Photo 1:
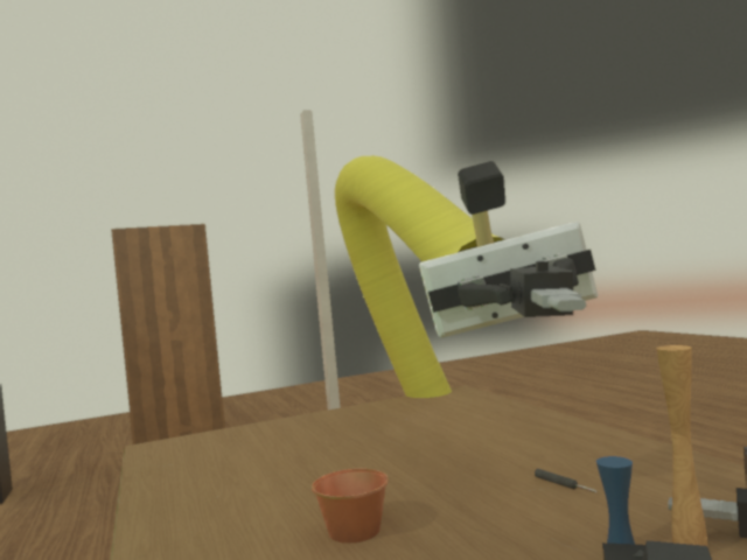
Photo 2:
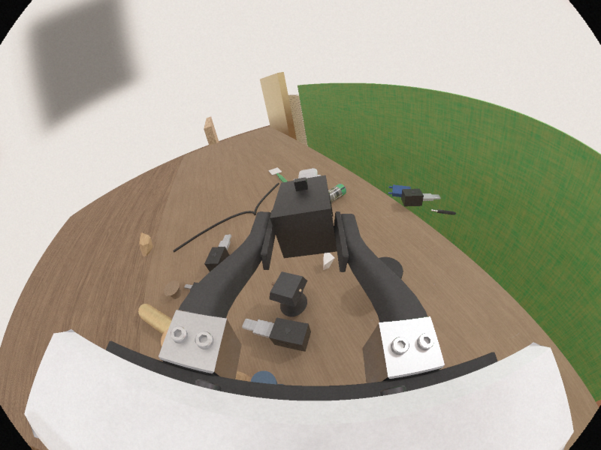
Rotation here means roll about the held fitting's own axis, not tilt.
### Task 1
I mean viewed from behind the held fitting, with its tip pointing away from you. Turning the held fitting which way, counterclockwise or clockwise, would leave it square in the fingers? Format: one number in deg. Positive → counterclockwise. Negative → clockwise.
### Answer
-12
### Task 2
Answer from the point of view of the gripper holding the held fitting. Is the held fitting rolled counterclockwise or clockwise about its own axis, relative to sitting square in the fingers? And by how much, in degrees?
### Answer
12° counterclockwise
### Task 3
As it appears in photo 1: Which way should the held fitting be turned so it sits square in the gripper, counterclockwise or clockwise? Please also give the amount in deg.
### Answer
12° counterclockwise
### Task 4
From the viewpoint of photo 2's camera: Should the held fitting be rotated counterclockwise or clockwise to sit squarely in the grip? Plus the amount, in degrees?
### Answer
12° clockwise
